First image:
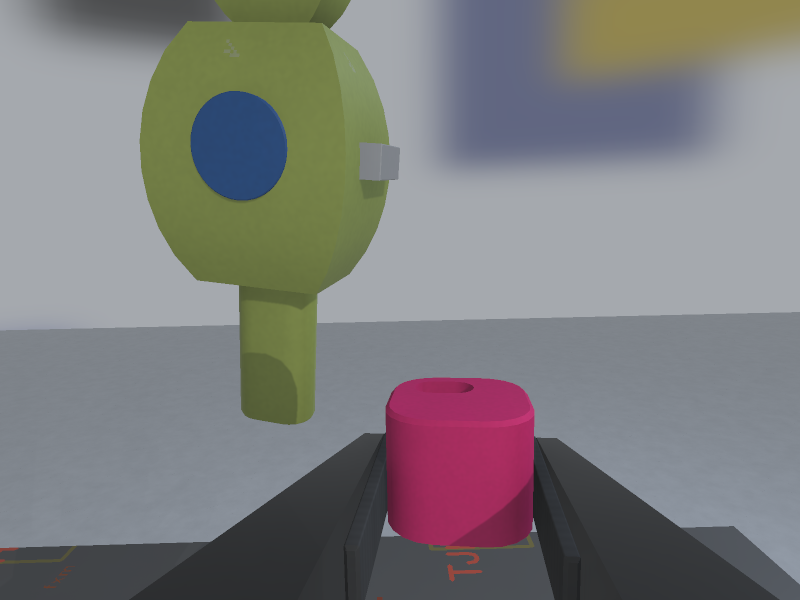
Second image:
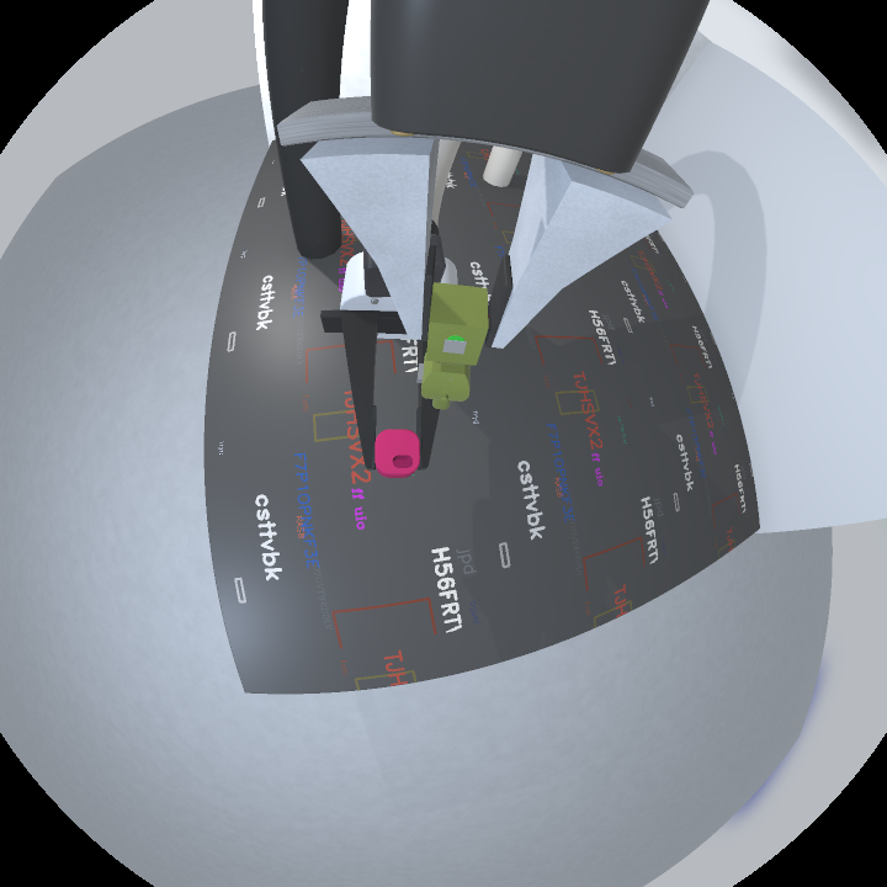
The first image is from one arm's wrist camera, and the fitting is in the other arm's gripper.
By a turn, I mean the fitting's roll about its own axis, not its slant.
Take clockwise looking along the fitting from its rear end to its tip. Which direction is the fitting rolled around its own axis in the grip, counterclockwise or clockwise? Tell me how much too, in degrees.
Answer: 0 degrees

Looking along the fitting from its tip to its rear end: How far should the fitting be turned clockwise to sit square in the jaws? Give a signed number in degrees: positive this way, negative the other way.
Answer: 0
